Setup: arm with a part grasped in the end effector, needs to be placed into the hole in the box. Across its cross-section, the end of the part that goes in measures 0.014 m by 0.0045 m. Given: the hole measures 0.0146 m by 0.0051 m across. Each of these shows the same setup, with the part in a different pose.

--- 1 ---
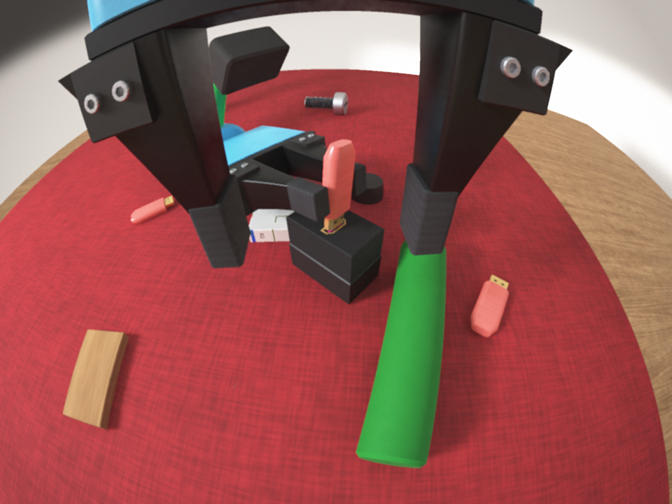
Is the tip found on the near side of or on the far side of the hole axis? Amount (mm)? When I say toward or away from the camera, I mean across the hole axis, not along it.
0.0 mm
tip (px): x=334, y=224
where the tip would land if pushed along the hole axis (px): x=334, y=225
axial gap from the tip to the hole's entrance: 0.8 mm

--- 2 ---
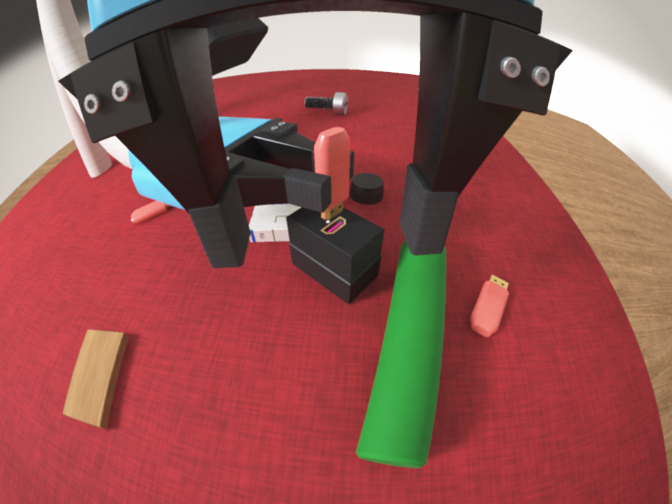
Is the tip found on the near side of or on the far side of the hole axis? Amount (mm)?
far side, 1.6 mm
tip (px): x=333, y=213
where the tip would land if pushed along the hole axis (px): x=333, y=224
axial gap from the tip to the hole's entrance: 7.5 mm
